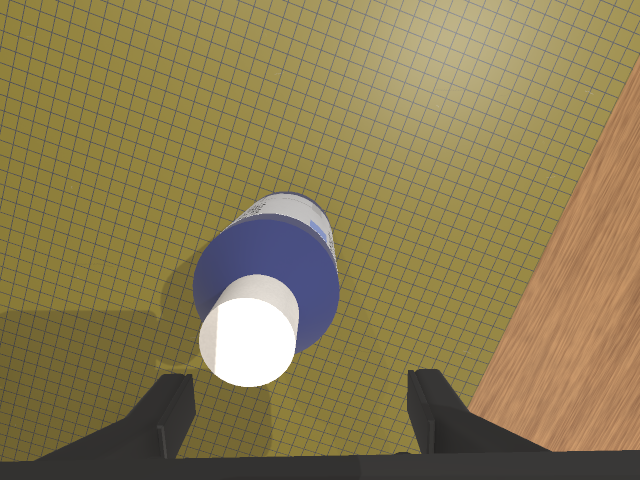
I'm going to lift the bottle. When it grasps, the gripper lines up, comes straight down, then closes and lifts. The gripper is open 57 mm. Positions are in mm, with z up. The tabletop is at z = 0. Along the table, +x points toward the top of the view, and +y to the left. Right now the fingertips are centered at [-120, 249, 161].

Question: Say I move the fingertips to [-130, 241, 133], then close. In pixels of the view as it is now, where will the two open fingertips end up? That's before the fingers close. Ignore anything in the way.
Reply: [242, 373] and [411, 370]

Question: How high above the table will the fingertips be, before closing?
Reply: 133 mm

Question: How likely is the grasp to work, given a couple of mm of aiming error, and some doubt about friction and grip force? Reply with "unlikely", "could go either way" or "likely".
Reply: unlikely
